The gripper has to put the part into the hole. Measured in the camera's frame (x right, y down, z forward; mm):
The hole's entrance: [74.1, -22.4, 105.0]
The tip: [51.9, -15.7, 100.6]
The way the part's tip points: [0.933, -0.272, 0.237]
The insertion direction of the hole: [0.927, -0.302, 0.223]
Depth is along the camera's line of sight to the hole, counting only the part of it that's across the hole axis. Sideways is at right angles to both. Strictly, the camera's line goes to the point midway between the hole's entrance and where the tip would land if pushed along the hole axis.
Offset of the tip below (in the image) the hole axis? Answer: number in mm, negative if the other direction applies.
-0.5

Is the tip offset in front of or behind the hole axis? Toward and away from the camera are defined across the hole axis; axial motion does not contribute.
Behind

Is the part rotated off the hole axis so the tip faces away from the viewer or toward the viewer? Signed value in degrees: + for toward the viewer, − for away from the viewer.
-0.8

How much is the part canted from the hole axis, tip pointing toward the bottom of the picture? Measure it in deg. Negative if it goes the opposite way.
1.7
